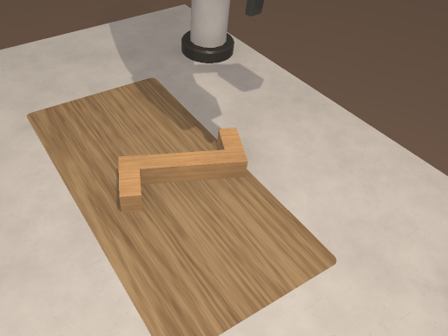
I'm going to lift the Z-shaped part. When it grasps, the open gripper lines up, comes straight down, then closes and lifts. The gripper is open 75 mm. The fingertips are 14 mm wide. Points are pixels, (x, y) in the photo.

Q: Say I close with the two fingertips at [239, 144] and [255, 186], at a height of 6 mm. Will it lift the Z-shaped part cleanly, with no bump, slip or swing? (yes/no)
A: no
